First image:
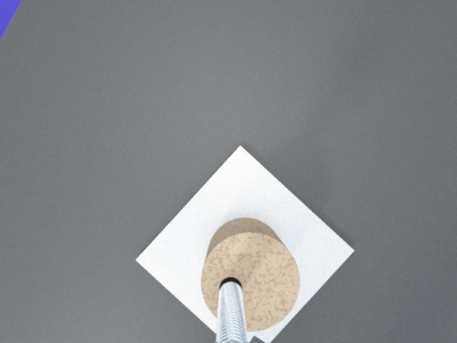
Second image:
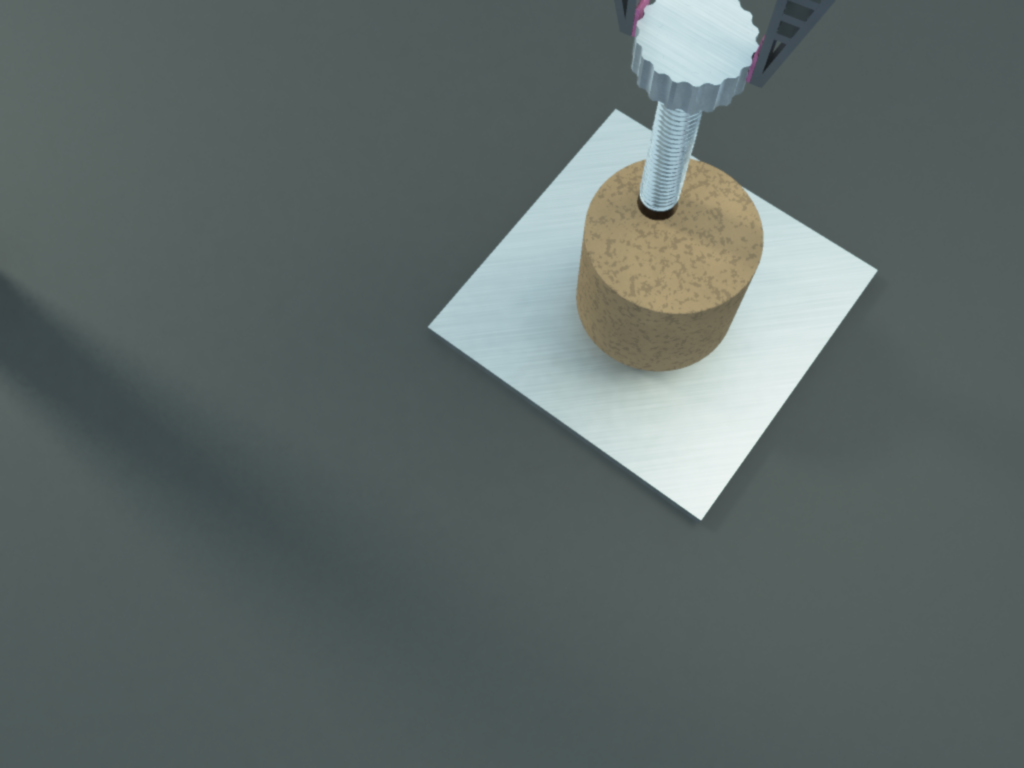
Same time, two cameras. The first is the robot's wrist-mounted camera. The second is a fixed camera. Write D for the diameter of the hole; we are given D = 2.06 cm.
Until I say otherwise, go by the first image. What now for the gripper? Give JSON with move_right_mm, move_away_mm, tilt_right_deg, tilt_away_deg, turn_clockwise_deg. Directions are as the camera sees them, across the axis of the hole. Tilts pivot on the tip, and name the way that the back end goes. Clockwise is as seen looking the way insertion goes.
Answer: {"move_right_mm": 0.0, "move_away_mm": -0.3, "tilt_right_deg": 0, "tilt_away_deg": 0, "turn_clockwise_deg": 0}
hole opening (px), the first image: (230, 288)
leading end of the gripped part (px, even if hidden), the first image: (230, 292)
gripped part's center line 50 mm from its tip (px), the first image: (231, 327)
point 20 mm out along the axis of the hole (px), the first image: (230, 299)
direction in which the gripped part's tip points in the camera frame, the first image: [0.00, 0.00, 1.00]
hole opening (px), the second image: (657, 202)
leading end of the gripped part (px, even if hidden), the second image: (659, 194)
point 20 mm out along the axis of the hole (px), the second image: (662, 181)
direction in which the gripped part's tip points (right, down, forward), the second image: [0.00, 0.36, 0.93]
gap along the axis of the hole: 7.5 mm
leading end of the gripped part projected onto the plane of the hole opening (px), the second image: (657, 202)
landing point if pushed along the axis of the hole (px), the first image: (230, 288)
